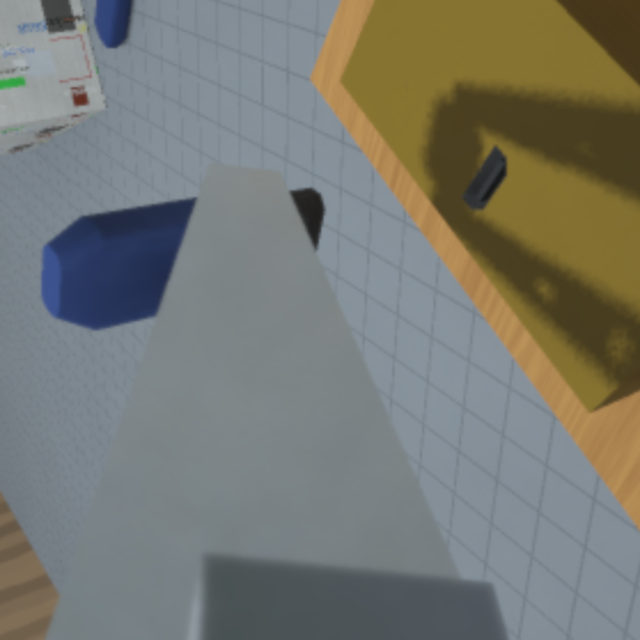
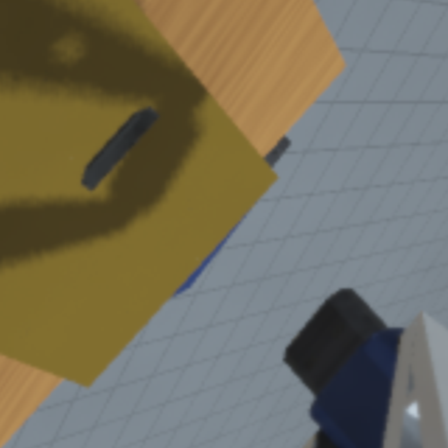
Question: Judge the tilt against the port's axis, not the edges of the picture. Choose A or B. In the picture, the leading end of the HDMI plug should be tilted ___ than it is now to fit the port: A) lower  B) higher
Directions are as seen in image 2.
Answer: A
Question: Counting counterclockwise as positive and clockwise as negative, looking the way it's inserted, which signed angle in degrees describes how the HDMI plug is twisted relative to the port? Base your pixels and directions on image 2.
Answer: 21.3°
